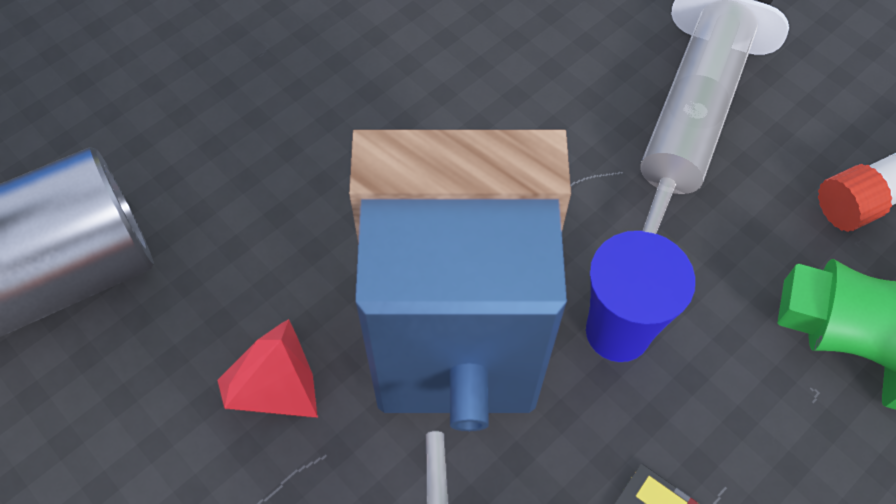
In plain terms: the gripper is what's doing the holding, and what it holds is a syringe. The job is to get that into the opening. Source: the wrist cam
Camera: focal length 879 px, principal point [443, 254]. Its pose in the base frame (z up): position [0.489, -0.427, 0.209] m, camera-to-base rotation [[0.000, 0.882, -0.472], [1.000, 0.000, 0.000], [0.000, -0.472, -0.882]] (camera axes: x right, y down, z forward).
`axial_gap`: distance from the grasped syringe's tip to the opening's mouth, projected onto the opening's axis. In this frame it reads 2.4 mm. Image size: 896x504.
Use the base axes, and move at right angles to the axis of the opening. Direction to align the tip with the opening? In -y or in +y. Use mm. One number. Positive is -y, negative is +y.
-7.0
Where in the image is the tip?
[434, 434]
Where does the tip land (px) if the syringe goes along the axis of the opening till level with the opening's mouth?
[434, 422]
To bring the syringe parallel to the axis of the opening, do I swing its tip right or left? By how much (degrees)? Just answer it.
2 degrees right
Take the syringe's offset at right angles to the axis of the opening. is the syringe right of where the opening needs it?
no
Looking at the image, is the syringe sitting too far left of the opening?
Yes
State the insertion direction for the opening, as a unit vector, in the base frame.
[-1.00, 0.00, 0.00]
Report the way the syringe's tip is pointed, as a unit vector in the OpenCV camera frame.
[-0.04, -0.87, 0.50]
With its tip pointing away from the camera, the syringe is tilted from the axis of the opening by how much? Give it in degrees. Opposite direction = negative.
2
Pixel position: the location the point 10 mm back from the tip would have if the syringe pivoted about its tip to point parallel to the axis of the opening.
[434, 484]
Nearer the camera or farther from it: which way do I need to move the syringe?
Farther from it.
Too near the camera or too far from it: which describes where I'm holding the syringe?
Too near the camera.
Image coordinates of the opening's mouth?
[469, 425]
